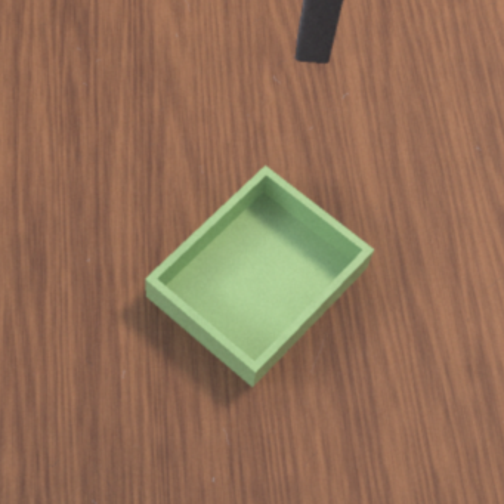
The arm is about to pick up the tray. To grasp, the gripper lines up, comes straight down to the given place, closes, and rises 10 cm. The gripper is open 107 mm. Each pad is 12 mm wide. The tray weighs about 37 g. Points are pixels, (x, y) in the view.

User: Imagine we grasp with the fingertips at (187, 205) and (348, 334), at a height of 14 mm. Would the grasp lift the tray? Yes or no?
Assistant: Yes
